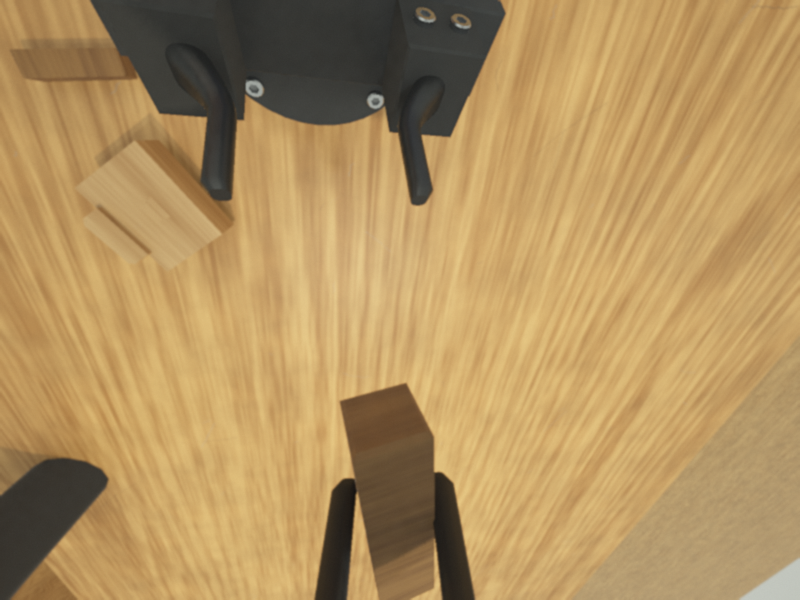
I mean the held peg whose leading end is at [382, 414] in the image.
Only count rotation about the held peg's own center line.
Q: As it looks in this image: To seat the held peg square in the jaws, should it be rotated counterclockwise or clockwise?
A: clockwise
